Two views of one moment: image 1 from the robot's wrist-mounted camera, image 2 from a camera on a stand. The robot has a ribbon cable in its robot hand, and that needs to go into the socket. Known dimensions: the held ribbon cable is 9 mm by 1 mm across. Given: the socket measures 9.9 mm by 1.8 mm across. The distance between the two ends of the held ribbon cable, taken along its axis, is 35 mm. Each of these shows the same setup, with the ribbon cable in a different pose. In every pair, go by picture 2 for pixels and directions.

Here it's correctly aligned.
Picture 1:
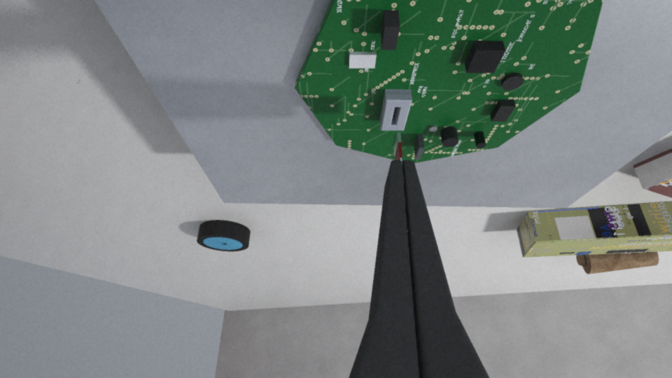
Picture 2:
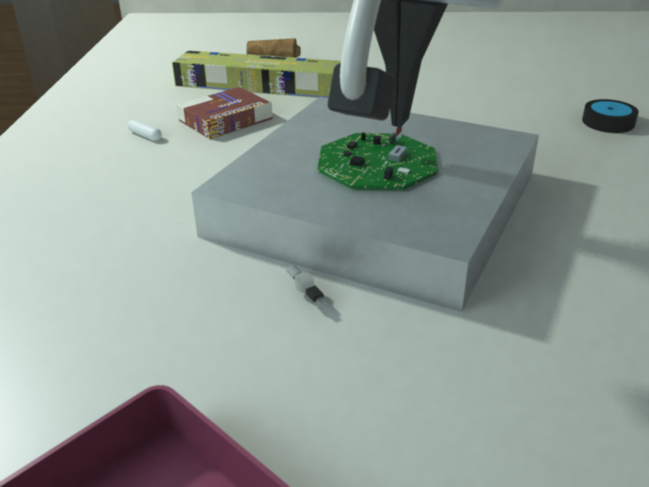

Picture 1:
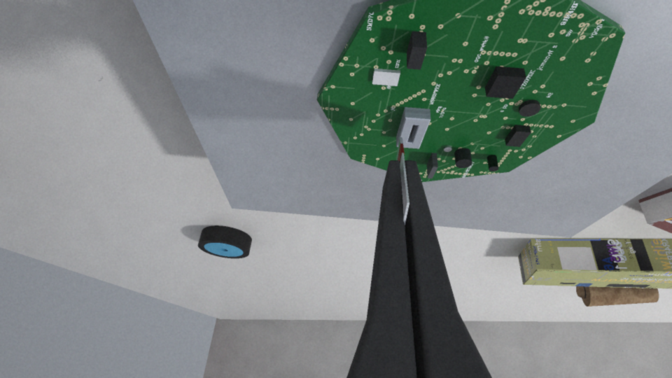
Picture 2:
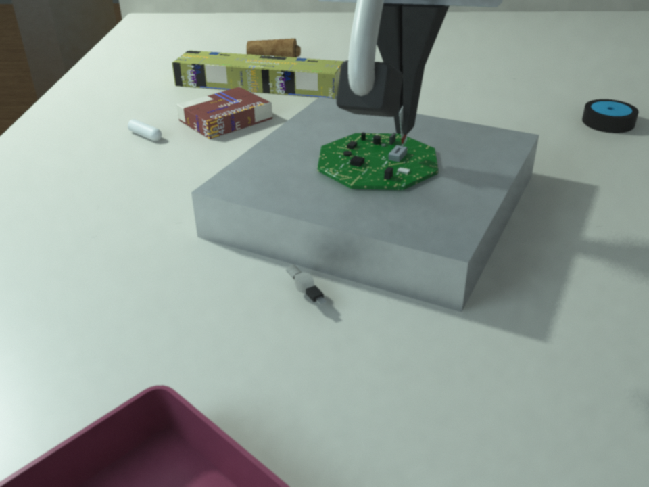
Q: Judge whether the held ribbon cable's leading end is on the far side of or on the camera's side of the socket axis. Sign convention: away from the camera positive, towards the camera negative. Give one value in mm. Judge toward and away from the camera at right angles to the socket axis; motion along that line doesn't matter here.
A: -1.4

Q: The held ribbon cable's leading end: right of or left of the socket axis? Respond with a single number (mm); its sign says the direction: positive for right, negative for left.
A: 4.6

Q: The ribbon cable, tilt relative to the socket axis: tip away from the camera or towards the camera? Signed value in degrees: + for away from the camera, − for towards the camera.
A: 20.9

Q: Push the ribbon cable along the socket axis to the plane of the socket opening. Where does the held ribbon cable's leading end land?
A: (404, 151)

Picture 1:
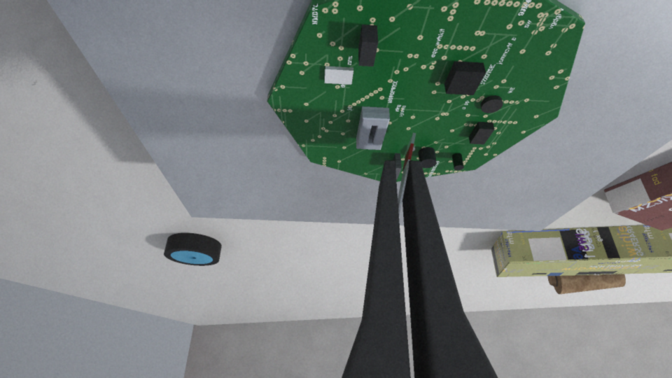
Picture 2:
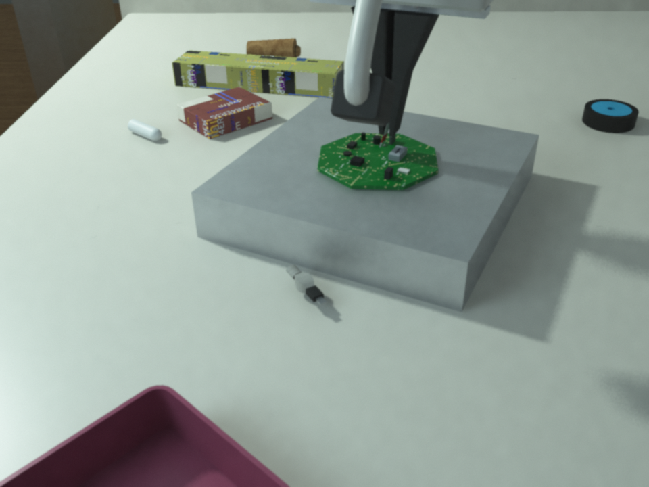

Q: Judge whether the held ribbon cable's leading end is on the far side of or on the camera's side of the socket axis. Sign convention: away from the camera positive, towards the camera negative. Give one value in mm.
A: 4.5

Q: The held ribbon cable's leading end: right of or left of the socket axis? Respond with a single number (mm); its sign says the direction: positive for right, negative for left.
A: -12.5

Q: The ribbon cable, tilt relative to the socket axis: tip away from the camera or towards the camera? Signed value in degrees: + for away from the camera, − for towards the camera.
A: -3.3

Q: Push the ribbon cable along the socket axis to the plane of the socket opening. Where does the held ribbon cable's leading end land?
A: (381, 147)
